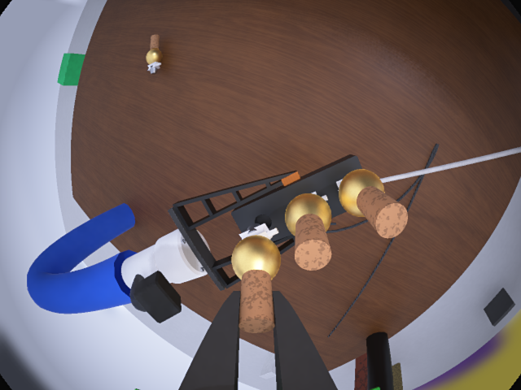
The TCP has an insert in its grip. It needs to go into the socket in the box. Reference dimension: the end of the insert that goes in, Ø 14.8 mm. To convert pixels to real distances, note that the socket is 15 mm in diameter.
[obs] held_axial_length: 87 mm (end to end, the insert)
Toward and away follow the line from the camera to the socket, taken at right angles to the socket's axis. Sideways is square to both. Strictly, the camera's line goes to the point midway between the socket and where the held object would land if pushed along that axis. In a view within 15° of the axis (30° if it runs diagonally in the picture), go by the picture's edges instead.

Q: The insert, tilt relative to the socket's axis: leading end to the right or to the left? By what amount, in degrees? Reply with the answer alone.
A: Left, 14°

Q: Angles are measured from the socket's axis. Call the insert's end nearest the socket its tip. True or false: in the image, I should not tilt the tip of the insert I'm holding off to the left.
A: True

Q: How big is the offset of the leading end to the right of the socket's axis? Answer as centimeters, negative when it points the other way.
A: -0.35

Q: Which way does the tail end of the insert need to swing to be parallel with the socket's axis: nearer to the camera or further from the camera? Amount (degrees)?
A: Nearer, 5°

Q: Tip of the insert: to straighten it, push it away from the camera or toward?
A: Away

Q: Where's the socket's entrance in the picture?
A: (263, 222)

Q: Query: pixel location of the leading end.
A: (256, 228)

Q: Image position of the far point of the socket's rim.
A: (260, 229)

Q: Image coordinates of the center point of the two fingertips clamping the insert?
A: (256, 294)

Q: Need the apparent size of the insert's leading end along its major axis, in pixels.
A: 13 px

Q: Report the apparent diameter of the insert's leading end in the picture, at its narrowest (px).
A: 10 px

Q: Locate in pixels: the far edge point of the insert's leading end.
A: (253, 233)

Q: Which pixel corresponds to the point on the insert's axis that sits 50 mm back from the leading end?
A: (256, 274)

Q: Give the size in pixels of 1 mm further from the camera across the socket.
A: 1.0

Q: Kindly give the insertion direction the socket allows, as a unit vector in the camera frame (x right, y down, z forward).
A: [0.17, -0.27, 0.95]

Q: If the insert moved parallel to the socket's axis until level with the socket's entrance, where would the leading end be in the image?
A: (258, 222)
